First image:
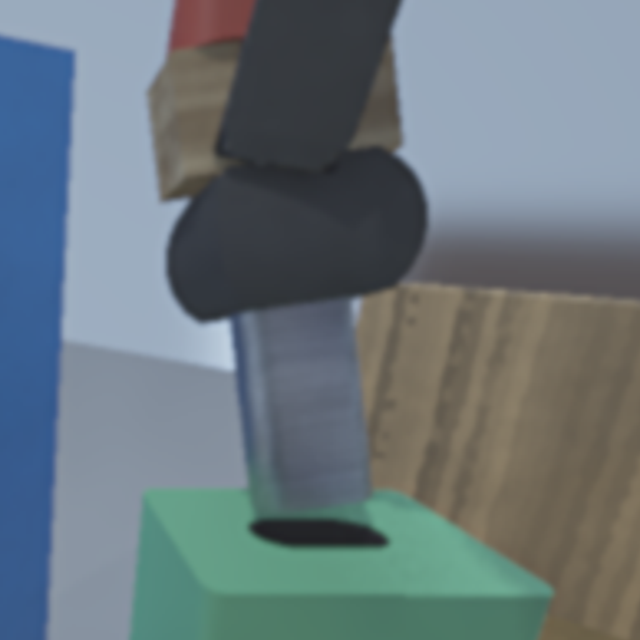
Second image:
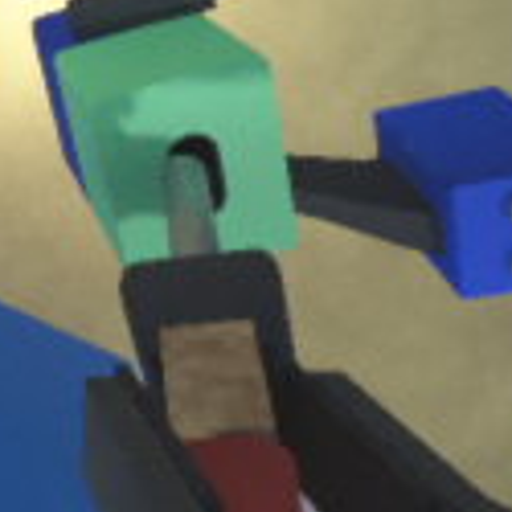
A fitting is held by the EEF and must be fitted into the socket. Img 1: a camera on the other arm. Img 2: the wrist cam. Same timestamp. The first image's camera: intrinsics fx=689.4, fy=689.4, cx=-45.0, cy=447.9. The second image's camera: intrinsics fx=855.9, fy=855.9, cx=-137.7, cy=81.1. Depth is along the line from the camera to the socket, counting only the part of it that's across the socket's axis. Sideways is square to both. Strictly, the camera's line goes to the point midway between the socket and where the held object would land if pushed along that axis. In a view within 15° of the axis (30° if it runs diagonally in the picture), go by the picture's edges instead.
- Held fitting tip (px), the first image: (311, 504)
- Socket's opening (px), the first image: (317, 533)
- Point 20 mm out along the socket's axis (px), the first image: (362, 291)
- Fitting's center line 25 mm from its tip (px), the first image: (278, 212)
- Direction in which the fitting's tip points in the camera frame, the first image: [0.14, 0.99, 0.05]
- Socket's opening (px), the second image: (196, 177)
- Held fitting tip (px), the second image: (185, 188)
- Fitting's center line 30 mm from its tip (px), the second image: (224, 416)
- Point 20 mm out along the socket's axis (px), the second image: (278, 274)
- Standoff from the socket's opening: 2 mm
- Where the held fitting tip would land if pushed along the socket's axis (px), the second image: (179, 181)
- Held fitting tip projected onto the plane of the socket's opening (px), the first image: (307, 523)

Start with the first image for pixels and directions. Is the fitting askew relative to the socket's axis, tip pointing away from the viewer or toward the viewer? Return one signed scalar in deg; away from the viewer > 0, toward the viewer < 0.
-9.8

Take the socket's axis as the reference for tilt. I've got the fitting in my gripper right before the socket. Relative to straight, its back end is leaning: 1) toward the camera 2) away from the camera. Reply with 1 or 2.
2

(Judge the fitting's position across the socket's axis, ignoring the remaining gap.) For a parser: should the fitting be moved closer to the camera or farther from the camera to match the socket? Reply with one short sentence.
It should be moved closer to the camera.

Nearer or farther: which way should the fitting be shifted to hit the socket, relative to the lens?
Nearer

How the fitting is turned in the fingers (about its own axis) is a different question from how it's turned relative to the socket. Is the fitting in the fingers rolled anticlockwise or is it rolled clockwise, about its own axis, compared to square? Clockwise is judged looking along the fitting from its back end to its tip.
Anticlockwise

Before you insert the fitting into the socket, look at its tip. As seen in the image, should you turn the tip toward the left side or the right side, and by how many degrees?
The left side, 14.6 degrees

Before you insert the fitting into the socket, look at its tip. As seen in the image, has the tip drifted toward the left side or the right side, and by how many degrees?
The right side, 14.6 degrees
